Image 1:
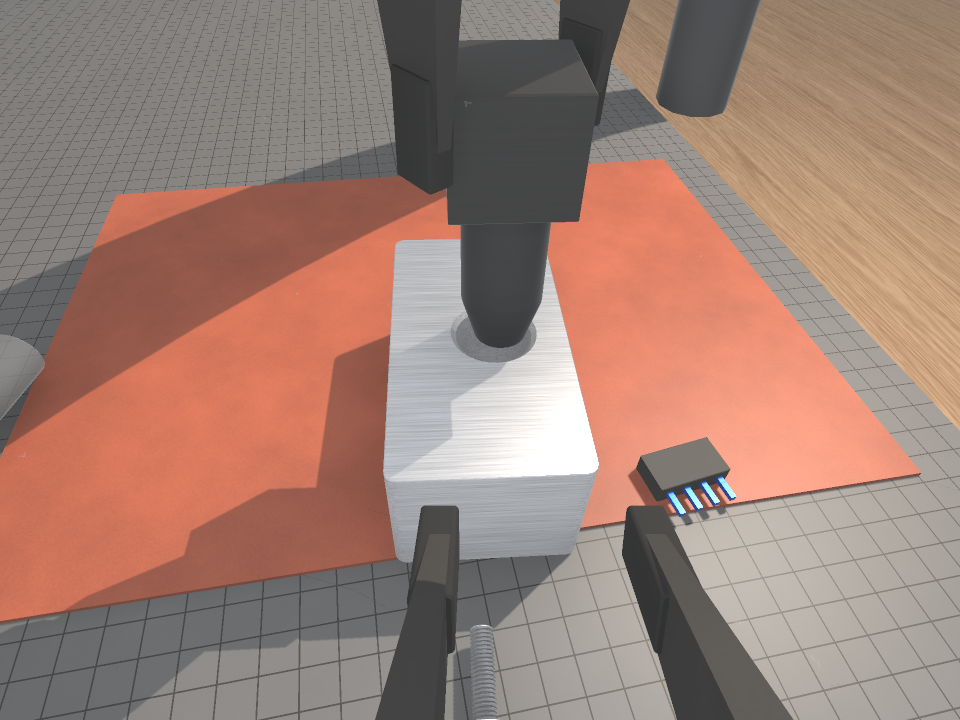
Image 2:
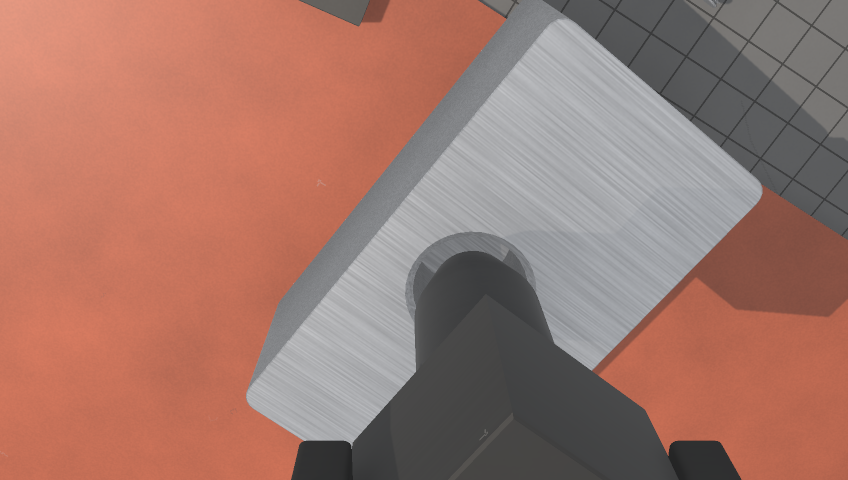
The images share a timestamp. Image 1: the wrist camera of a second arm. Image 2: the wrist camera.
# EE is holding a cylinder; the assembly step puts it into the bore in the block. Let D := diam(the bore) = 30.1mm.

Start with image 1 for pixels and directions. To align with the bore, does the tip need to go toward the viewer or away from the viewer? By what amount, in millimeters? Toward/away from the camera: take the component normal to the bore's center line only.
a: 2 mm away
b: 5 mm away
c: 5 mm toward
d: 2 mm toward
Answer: a

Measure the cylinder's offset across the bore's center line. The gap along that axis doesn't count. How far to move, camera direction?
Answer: 2 mm away from the camera.

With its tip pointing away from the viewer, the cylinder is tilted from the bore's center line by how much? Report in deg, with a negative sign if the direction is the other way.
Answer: 0.8

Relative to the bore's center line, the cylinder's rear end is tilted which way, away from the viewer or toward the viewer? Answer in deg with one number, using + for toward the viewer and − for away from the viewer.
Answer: 0.8
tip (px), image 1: [499, 329]
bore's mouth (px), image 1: [493, 331]
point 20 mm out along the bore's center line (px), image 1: [496, 292]
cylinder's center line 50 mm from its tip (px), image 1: [505, 219]
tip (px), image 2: [471, 287]
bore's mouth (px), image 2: [470, 292]
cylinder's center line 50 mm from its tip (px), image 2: [492, 393]
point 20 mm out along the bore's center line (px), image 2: [475, 328]
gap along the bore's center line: 3 mm
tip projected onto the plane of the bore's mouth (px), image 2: [470, 282]
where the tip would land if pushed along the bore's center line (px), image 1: [499, 335]
